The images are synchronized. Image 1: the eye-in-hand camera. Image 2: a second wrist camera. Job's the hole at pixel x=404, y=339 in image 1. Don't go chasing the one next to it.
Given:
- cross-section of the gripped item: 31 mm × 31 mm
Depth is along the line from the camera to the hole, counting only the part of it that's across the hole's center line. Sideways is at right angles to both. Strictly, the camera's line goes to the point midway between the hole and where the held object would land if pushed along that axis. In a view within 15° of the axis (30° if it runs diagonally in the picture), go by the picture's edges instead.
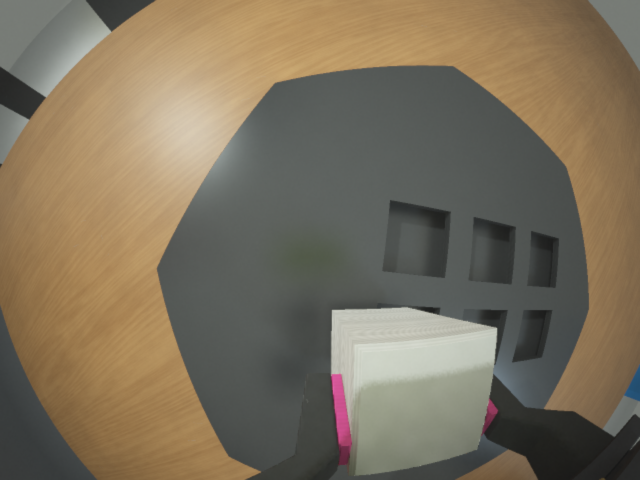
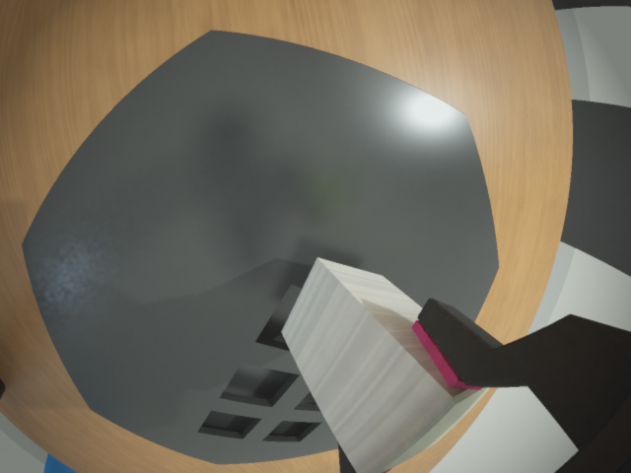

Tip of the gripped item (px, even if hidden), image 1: (369, 345)
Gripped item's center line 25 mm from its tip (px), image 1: (385, 364)
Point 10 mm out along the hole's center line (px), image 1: (412, 346)
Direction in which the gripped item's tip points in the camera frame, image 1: [-0.02, 0.16, 0.99]
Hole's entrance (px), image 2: (304, 325)
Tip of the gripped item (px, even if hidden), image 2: (332, 301)
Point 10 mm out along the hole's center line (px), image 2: (311, 341)
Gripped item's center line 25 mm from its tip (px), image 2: (369, 346)
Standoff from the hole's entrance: 8 mm
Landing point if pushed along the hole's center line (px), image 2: (325, 290)
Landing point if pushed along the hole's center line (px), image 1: (365, 339)

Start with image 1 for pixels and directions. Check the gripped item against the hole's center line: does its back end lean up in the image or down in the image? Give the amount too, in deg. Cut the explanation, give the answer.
5.6 degrees up

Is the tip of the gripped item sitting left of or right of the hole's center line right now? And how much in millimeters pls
18 mm left

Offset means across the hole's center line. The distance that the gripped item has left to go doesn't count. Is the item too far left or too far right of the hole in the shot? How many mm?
Left, 18 mm

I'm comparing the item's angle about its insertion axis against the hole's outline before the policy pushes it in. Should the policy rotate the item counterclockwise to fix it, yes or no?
No.

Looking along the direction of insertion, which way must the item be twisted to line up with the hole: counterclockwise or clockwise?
clockwise

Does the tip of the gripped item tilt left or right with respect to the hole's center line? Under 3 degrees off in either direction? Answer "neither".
neither
